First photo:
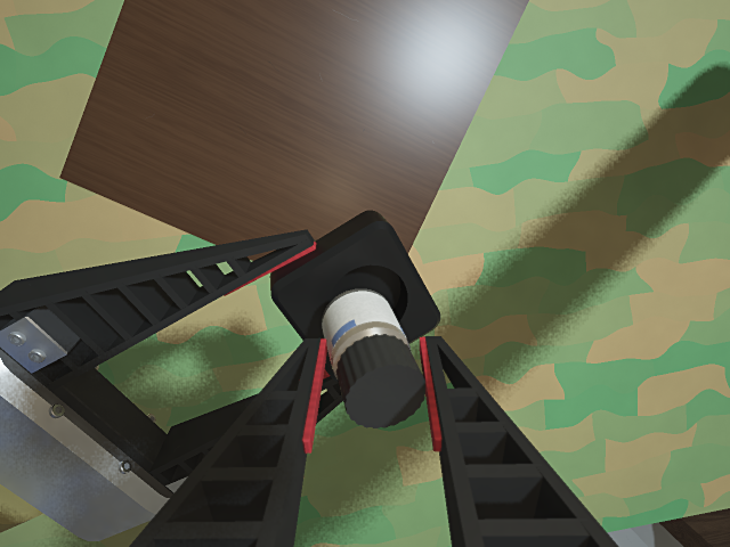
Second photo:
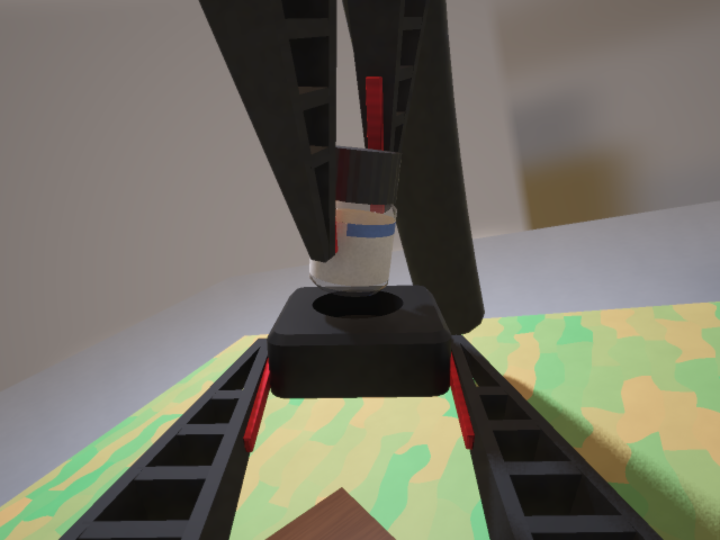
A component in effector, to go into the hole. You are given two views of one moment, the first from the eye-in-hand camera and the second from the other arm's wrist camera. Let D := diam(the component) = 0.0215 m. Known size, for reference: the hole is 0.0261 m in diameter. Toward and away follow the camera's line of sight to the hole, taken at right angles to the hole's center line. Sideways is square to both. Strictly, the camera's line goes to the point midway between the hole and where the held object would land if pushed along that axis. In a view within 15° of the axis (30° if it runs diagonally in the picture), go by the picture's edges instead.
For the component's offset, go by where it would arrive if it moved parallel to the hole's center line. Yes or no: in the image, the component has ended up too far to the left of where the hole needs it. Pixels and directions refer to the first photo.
Yes

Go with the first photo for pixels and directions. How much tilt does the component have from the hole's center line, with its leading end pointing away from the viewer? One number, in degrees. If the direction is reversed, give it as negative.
-7

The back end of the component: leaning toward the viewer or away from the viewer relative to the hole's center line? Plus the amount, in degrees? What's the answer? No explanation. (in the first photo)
Away, 7 degrees
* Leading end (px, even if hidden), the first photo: (355, 315)
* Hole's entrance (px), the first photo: (369, 303)
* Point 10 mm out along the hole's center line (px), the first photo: (376, 317)
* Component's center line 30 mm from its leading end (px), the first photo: (380, 381)
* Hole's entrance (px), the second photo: (357, 302)
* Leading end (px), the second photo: (348, 285)
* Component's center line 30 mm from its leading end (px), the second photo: (358, 173)
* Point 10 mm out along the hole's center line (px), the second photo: (357, 268)
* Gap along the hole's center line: 7 mm
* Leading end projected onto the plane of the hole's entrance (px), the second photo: (348, 308)
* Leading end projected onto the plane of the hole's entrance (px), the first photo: (351, 306)

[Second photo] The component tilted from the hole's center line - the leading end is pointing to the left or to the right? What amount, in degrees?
Left, 7 degrees
